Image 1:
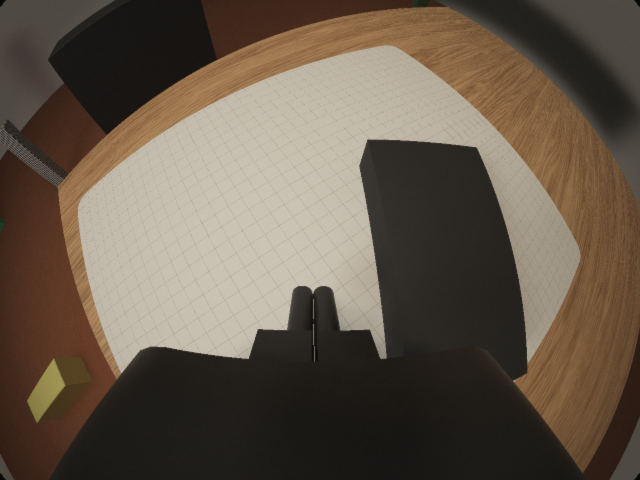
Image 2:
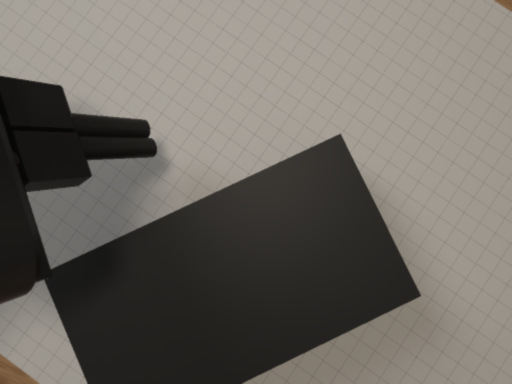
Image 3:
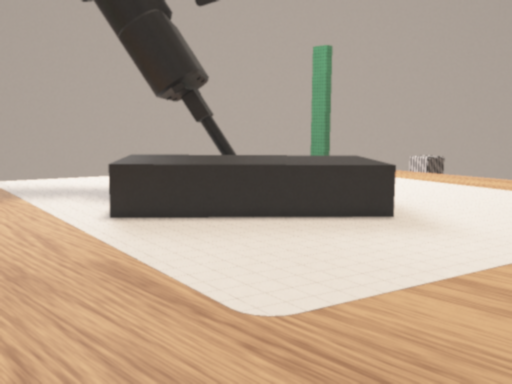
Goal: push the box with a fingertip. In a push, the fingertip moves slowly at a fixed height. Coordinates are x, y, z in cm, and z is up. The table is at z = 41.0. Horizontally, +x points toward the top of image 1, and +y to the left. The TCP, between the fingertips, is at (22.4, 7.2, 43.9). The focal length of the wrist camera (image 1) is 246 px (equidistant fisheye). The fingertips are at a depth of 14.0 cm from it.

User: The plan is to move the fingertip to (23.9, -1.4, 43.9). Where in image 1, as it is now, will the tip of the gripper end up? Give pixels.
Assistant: (444, 267)

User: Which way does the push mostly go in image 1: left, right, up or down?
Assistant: right

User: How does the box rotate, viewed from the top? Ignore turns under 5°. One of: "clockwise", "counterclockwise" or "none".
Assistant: none

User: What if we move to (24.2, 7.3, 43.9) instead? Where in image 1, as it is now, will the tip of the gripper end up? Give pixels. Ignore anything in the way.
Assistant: (310, 263)

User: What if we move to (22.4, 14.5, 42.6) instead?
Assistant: (203, 291)

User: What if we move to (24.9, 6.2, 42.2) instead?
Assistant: (327, 258)

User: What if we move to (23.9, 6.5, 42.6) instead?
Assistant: (323, 272)

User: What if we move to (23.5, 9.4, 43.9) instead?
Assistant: (275, 275)

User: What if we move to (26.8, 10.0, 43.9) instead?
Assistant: (268, 222)

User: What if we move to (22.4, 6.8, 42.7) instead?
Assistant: (318, 295)
